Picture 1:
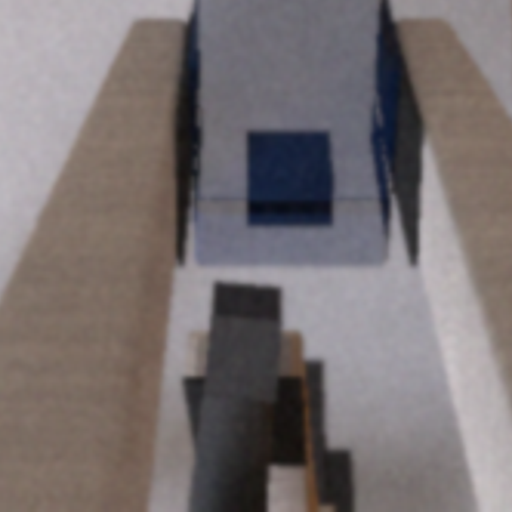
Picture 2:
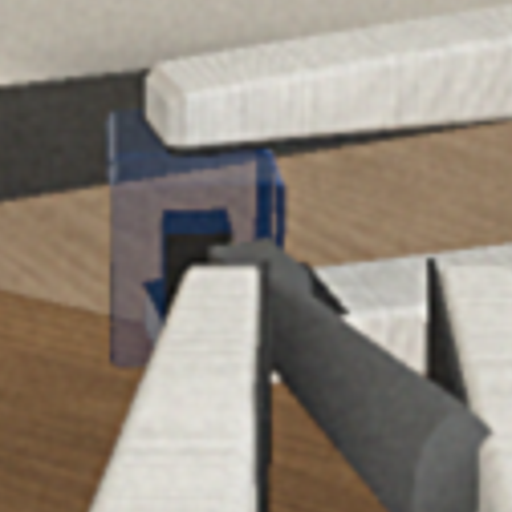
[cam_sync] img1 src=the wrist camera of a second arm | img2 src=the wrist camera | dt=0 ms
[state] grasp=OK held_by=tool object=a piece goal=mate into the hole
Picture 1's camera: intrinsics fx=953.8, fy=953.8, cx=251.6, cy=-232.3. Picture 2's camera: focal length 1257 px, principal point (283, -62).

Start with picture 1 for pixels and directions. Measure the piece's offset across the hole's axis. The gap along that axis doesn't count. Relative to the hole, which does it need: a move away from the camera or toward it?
away
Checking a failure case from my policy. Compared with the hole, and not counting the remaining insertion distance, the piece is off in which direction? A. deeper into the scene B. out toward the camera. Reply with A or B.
B
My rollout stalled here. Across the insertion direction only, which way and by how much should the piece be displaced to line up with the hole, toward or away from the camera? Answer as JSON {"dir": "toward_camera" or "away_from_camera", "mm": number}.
{"dir": "away_from_camera", "mm": 2.5}
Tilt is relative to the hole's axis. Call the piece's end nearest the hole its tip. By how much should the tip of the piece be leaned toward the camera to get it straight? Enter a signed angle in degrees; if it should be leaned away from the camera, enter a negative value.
13.8°
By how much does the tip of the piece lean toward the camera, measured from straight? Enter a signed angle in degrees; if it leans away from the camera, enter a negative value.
-13.8°
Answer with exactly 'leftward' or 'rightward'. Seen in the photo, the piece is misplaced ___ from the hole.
leftward
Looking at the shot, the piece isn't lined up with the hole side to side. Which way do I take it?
Right
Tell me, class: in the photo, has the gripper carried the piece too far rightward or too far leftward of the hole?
It has carried it too far leftward.
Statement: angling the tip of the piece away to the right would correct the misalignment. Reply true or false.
false
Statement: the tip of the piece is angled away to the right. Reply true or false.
true
